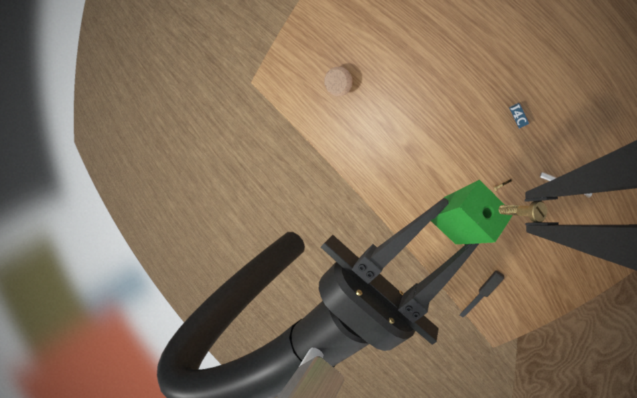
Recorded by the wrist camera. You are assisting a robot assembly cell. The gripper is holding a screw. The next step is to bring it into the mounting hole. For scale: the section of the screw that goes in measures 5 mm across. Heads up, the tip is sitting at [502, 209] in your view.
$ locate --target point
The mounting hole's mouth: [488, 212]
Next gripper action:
Tilt the screw's tail end 9 degrees toward the top of the picture, pivoting on its tip. Move the screw 1 mm away from the viewer. Then push it straight in.
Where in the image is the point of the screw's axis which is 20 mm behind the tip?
[524, 210]
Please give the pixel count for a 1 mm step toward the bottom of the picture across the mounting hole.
1.7
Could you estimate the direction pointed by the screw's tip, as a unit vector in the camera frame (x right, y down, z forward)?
[0.03, 0.00, 1.00]
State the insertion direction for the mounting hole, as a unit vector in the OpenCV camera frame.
[0.05, 0.16, 0.99]
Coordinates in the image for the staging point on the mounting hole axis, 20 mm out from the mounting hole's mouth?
[506, 208]
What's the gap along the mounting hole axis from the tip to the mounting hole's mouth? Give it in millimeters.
17 mm
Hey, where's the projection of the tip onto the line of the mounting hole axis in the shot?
[502, 208]
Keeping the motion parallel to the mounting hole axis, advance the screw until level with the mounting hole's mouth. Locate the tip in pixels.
[487, 213]
